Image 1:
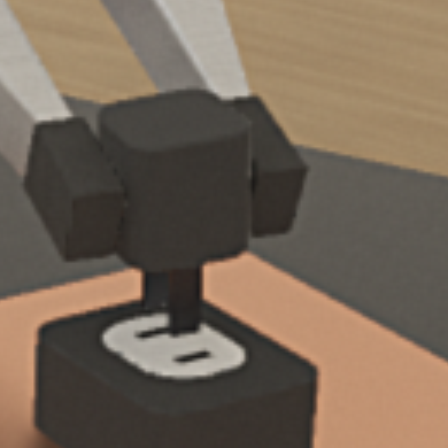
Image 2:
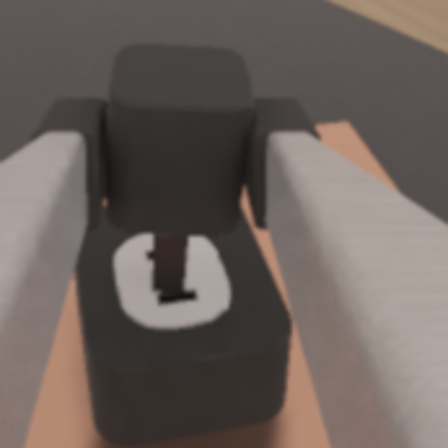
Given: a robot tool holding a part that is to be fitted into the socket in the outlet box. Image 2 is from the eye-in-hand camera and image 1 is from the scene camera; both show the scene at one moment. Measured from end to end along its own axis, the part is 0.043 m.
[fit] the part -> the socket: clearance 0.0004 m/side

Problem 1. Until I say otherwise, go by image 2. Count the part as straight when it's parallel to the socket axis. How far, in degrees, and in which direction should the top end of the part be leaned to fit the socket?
3.5° to the left
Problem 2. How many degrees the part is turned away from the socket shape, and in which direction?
11.7° clockwise
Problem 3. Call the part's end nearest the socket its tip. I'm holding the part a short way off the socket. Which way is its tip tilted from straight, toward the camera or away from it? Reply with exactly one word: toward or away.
toward
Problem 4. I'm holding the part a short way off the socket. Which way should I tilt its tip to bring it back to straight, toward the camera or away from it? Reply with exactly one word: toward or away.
away
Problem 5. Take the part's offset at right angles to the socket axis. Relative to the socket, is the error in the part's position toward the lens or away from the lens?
Toward the lens
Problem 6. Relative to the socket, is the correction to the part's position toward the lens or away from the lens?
Away from the lens
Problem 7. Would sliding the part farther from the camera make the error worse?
No
